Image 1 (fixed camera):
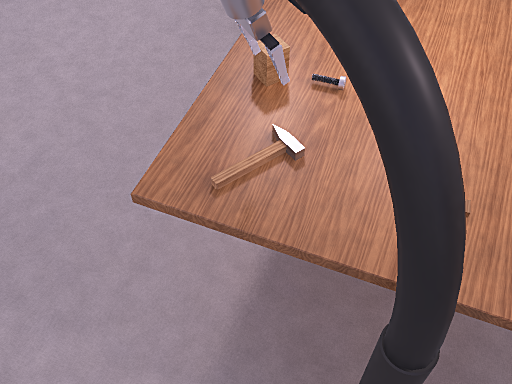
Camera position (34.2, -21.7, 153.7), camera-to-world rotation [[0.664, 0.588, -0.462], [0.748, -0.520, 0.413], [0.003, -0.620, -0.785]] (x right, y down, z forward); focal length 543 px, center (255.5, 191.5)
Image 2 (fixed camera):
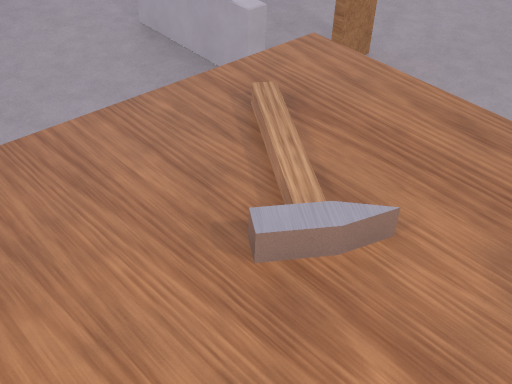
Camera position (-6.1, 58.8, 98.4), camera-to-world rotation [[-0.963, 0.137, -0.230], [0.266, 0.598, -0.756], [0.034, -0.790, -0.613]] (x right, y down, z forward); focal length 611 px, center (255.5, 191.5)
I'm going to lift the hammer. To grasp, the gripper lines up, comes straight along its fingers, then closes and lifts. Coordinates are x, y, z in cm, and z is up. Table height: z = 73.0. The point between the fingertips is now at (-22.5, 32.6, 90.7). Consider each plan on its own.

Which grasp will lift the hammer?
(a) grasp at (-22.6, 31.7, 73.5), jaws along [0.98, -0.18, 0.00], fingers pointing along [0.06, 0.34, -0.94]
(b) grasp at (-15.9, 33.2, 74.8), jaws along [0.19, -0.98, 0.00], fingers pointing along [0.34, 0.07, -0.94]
(b)
